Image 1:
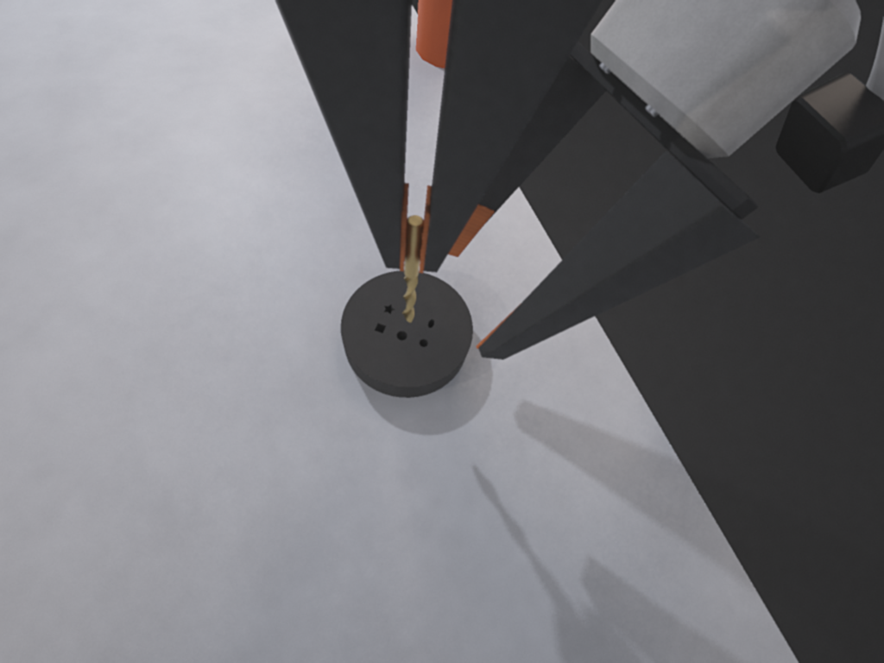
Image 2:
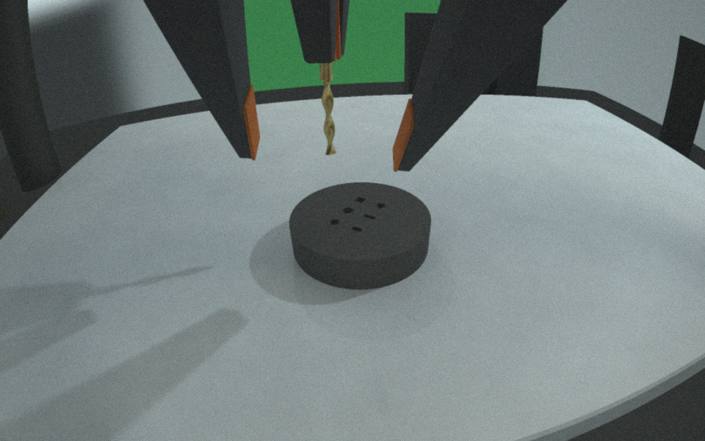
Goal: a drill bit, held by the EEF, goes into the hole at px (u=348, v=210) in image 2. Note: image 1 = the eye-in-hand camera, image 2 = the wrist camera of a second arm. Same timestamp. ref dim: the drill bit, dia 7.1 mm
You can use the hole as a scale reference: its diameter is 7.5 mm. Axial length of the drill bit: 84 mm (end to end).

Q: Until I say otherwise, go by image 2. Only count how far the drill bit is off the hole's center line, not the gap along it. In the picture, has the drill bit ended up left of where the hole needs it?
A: Yes
